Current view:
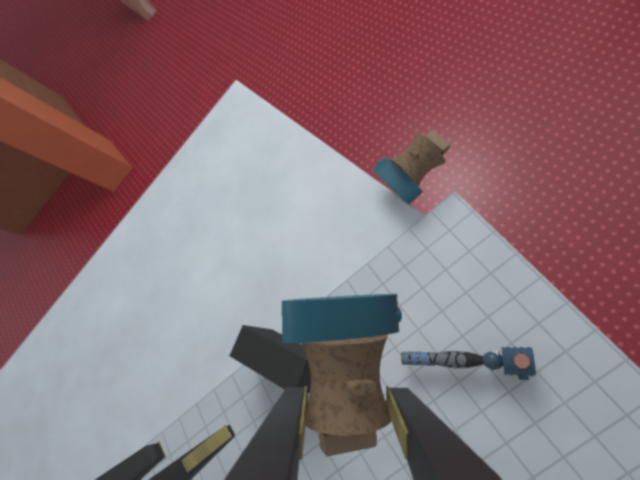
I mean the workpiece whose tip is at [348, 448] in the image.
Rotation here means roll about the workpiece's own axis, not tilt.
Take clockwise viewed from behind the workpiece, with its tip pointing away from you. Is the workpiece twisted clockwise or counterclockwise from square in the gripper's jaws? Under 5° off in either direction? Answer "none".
counterclockwise
